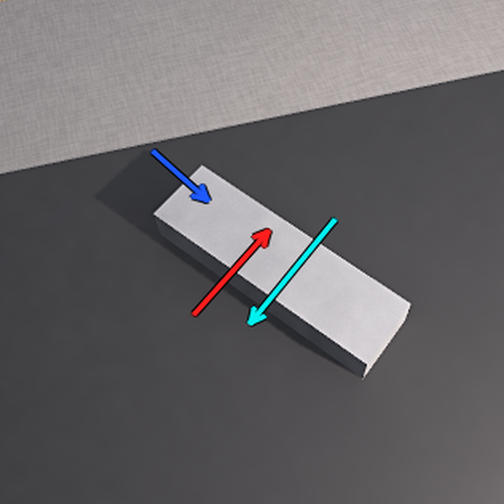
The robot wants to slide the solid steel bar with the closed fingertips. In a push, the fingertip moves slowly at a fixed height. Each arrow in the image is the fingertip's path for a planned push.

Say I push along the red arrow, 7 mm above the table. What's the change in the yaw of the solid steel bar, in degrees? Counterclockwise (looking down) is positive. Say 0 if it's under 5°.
-32
